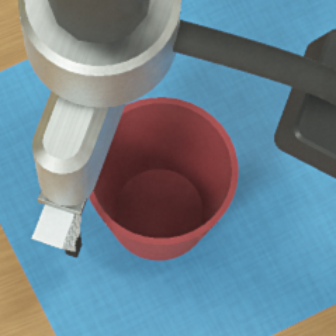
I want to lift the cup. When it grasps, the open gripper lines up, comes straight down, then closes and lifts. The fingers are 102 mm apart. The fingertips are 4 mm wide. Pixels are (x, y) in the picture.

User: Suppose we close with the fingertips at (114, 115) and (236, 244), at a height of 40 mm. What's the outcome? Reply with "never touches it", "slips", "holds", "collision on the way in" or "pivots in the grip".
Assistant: holds
